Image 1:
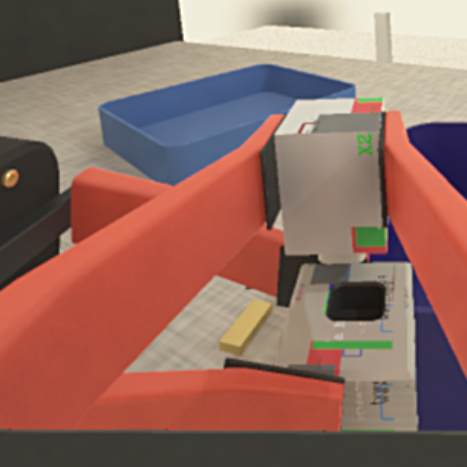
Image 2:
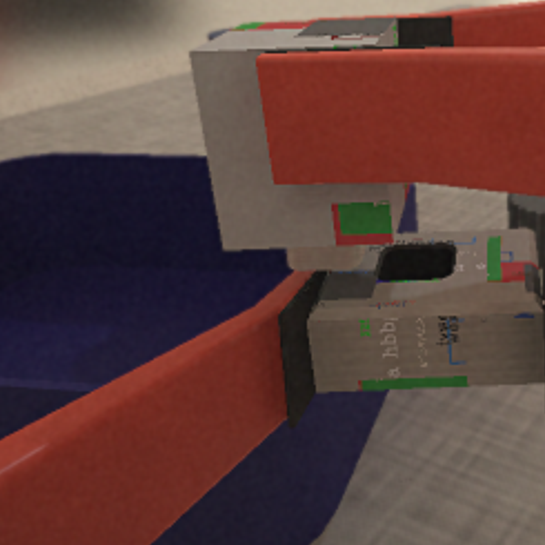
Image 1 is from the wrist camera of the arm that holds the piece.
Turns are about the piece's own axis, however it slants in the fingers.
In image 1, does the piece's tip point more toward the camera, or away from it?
Away
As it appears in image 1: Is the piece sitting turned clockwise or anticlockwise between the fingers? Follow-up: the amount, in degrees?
0 degrees
